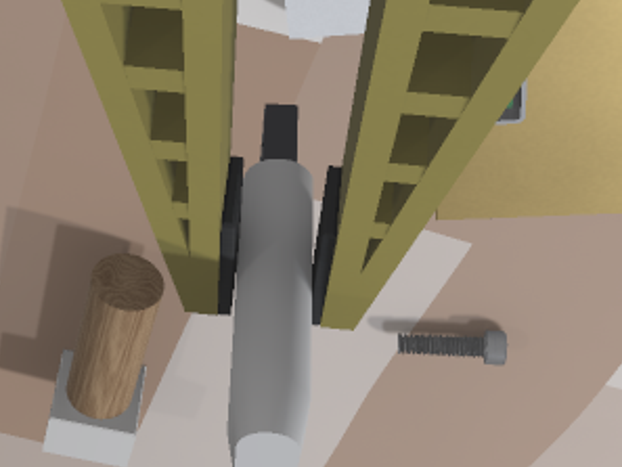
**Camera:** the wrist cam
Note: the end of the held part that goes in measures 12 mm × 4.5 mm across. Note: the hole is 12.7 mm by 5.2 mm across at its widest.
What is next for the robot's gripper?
Swing the held part's back end 3° to the near side, pivoting on its tip. Turn it 10° counterclockwise, as seen from its back end. Move the held part 29.9 mm right and 3.4 mm to the near side. Then push it straight in.
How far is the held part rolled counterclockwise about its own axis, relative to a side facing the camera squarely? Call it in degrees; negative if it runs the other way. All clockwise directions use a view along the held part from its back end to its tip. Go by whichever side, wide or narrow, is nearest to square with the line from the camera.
-3
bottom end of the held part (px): [278, 134]
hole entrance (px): [501, 85]
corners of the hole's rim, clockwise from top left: [481, 49], [523, 46], [520, 119], [481, 121]
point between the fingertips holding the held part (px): [272, 288]
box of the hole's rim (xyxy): [481, 46, 523, 121]
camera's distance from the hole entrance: 18.3 cm
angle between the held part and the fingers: 79°
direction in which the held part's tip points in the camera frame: [0.09, -0.78, 0.62]
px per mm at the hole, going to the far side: 5.7
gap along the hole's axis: 5.0 mm
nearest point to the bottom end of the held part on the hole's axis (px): [503, 110]
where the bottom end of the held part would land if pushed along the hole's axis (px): [280, 110]
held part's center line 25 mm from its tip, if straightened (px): [268, 269]
